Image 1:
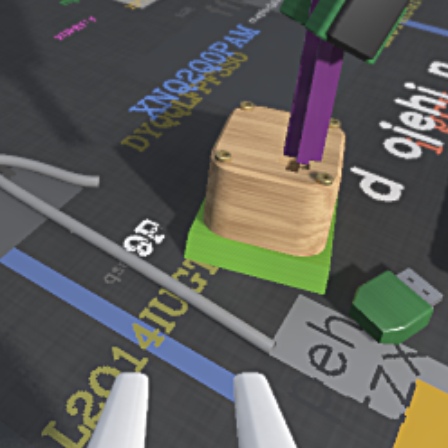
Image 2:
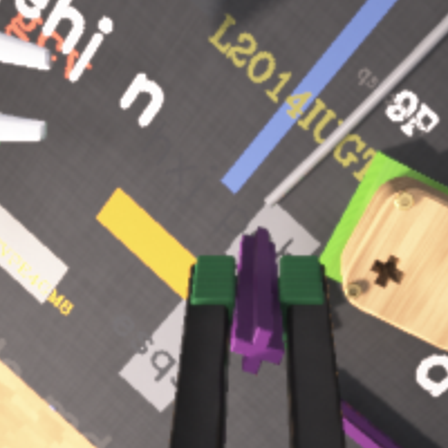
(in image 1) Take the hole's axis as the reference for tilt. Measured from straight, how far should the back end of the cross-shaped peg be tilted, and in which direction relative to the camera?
7°, toward the camera

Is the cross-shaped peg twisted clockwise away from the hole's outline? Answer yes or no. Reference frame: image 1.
No

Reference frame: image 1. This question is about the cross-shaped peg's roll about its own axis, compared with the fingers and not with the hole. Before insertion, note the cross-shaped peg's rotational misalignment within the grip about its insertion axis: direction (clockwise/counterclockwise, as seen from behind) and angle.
Clockwise, 18°

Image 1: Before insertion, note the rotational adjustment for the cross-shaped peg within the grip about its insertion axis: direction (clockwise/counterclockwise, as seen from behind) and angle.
Counterclockwise, 18°

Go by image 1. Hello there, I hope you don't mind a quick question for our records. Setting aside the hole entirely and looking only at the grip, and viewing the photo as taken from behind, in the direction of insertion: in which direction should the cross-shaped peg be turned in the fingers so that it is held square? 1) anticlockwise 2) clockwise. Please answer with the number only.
1

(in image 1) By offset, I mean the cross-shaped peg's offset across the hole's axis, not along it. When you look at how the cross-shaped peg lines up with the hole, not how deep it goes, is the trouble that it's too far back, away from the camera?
No
